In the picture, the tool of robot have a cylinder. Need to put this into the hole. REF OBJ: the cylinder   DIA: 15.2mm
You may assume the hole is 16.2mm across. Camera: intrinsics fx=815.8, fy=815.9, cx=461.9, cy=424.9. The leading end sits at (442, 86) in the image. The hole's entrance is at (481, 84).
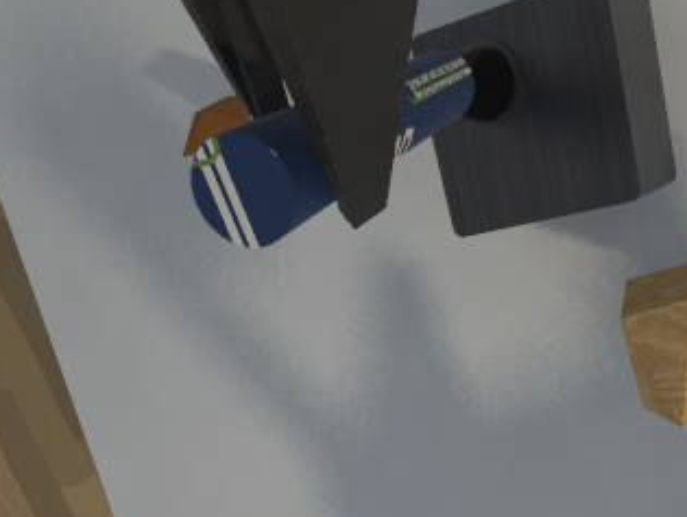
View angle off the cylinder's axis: 18.1°
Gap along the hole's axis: 11.2 mm
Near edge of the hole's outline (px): (512, 84)
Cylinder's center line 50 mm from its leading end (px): (364, 127)
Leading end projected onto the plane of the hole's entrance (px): (462, 86)
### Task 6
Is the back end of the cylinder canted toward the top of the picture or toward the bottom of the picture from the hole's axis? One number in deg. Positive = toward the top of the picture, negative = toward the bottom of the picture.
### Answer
-7.7
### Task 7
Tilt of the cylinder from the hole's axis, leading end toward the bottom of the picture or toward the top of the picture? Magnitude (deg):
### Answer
Up, 7.7°
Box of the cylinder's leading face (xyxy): [410, 50, 474, 120]
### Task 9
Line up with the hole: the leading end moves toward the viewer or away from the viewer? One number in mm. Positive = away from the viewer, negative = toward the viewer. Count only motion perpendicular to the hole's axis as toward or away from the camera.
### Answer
-4.8
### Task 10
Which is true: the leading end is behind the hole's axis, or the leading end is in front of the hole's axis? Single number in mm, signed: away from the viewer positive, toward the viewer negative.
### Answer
4.8
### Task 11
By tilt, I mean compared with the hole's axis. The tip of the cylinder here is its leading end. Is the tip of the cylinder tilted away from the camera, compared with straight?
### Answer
Yes
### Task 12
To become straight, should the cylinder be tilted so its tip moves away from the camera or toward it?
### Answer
It should be tilted so its tip moves toward the camera.
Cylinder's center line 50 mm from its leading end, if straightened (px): (317, 86)
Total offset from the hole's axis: 4.8 mm
